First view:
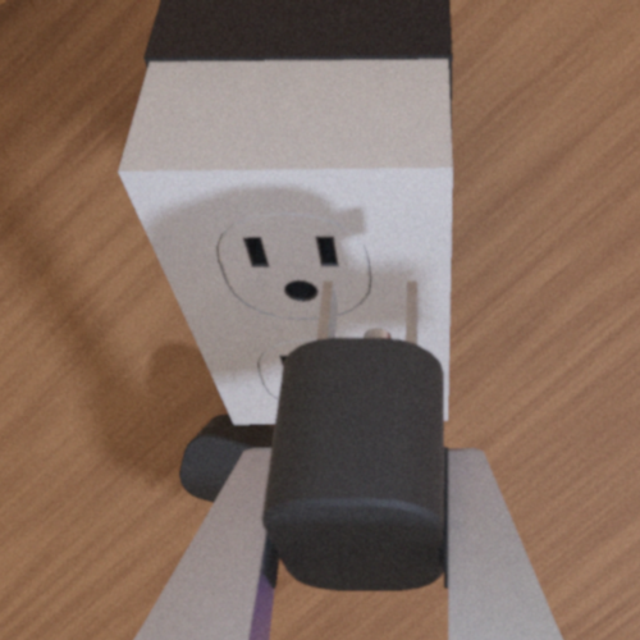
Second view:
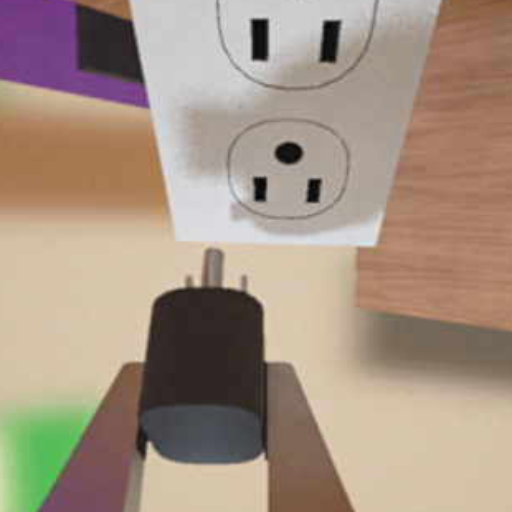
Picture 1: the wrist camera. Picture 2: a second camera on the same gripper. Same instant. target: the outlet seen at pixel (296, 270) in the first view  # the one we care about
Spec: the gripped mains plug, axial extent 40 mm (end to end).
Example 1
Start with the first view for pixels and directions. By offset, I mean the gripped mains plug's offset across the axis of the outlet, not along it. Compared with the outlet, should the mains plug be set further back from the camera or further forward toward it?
Further back

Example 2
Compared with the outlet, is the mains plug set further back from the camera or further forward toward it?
Further forward

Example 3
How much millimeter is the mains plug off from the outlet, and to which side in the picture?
14 mm to the right

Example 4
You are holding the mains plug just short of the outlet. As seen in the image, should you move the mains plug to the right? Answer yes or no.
No

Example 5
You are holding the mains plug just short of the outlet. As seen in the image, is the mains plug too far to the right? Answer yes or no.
Yes

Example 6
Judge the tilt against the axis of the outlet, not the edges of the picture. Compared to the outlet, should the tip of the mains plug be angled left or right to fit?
Left.

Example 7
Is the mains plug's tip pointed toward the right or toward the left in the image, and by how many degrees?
Toward the right, 1.6°

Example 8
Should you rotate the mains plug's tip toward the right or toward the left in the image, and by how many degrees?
Toward the left, 1.6°
